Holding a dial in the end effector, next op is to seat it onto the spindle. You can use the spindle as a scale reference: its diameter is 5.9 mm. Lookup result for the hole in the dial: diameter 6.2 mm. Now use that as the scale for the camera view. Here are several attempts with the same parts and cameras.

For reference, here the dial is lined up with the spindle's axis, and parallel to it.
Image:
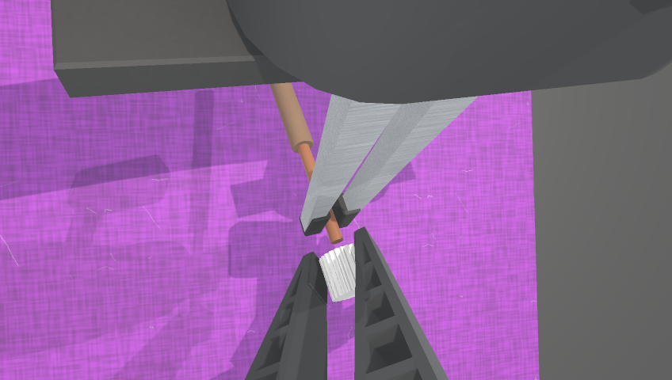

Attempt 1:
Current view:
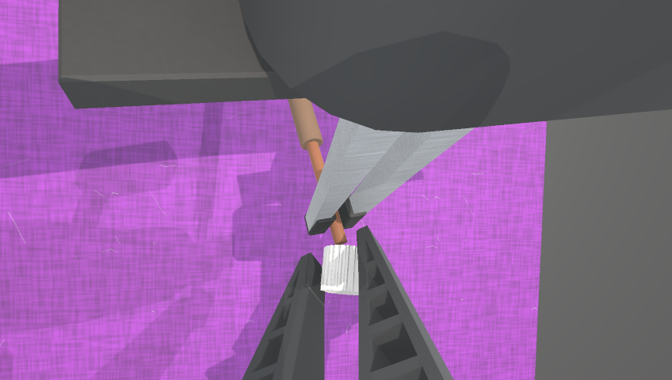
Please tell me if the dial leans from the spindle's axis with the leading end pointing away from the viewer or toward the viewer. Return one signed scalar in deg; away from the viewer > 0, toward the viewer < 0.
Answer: -1
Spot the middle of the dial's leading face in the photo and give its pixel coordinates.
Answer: (347, 249)

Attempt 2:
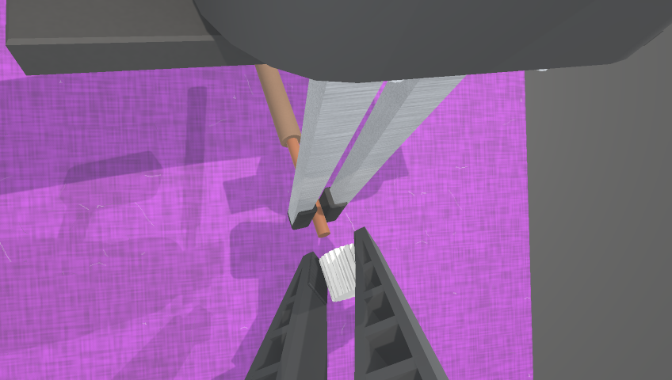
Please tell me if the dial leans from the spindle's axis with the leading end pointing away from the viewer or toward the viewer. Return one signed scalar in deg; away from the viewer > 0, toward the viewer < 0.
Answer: 0
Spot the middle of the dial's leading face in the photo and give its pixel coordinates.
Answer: (341, 252)

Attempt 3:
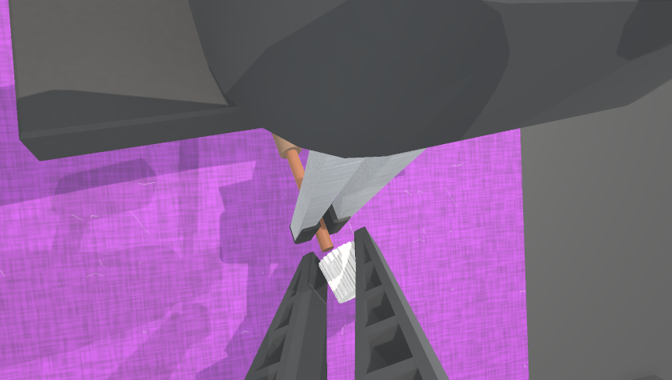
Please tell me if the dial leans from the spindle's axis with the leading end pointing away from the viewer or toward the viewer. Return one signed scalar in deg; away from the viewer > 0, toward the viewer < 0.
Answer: 3
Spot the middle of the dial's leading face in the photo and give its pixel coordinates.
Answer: (339, 253)

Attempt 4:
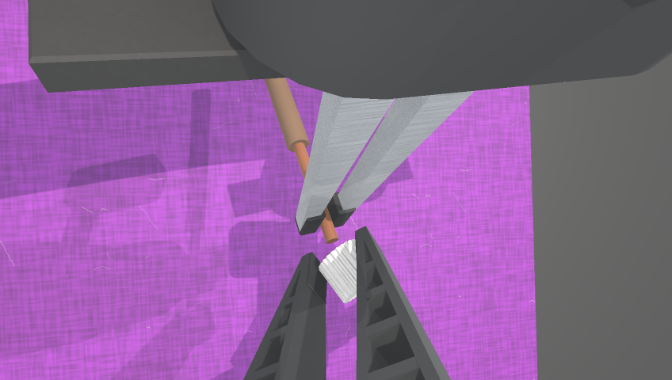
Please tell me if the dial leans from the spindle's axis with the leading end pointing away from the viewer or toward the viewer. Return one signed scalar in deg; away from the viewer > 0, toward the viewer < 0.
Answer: 0
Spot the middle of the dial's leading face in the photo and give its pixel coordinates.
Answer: (337, 254)

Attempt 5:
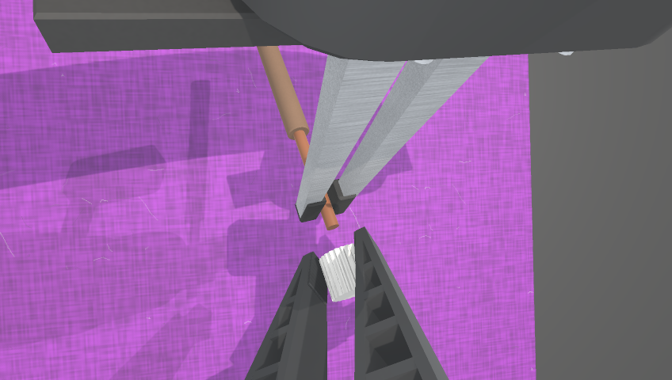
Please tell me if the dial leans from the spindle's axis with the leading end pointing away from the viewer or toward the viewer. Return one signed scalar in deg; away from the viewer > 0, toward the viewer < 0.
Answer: 1
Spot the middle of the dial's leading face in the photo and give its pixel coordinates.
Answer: (341, 252)
